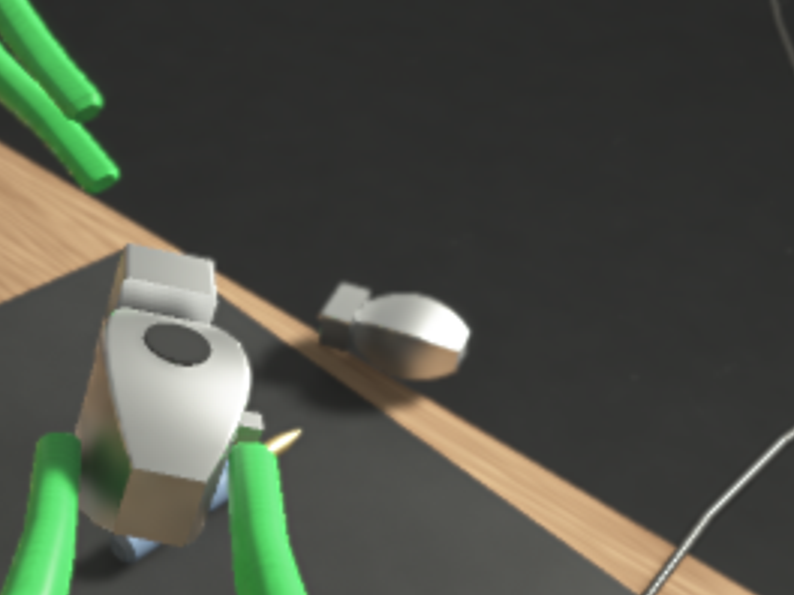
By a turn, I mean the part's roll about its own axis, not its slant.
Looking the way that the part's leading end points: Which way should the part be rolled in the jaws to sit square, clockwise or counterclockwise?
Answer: Counterclockwise
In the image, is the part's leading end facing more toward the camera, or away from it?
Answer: Away
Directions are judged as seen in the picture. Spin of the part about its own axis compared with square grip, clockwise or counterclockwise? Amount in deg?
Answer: 11° clockwise
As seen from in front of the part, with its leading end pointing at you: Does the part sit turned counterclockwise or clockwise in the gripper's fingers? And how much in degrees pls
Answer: 11° counterclockwise
